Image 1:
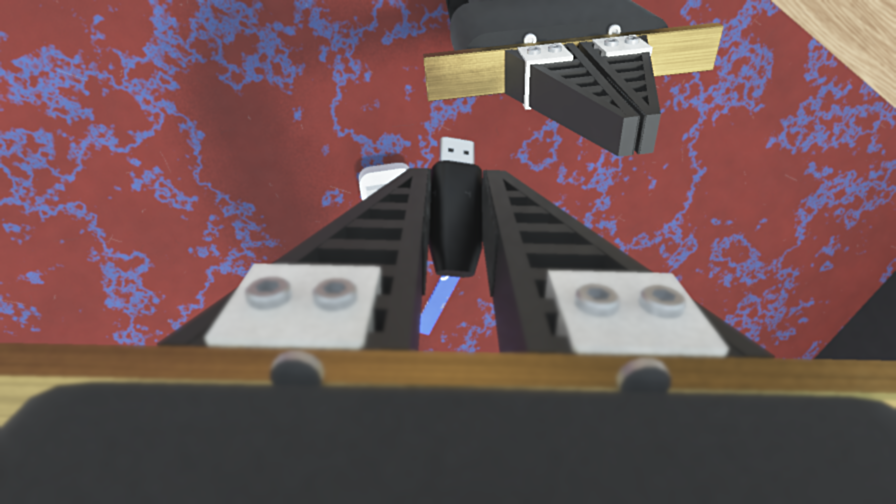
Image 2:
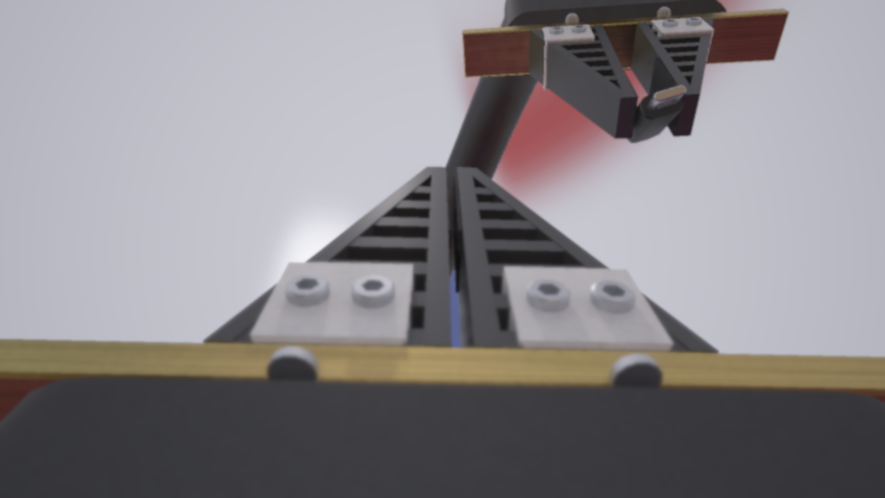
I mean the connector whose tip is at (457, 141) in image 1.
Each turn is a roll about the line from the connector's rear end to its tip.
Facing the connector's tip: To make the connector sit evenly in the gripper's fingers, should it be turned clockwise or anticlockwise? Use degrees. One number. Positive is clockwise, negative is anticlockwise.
+15
